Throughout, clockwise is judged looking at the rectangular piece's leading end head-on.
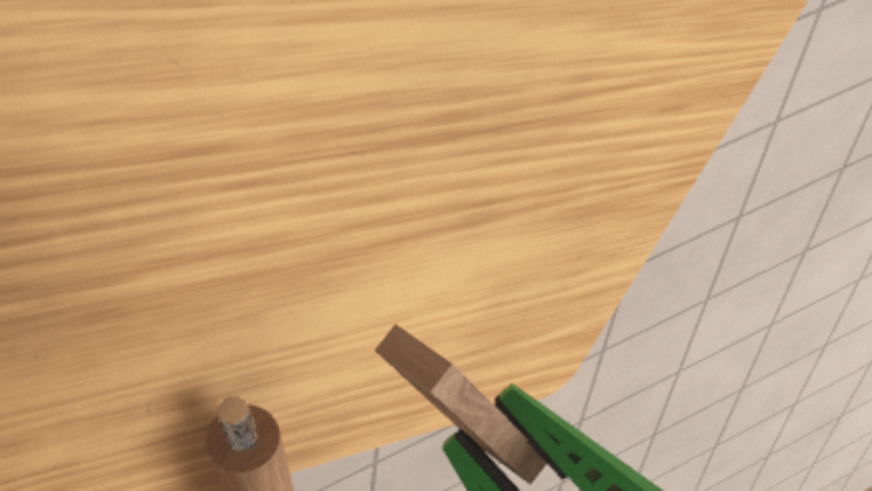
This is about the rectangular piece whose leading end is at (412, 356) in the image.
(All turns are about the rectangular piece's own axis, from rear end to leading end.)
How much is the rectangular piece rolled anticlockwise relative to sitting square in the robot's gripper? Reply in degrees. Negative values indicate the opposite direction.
16
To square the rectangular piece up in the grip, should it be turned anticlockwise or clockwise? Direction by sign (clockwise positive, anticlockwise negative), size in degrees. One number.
16
